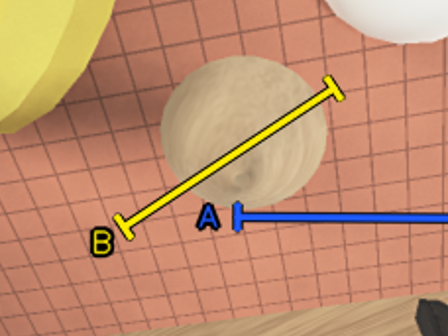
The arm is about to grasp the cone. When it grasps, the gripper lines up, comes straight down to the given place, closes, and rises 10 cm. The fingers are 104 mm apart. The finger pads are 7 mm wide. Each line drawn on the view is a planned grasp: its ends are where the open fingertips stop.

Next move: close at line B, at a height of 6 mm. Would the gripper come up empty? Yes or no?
Yes
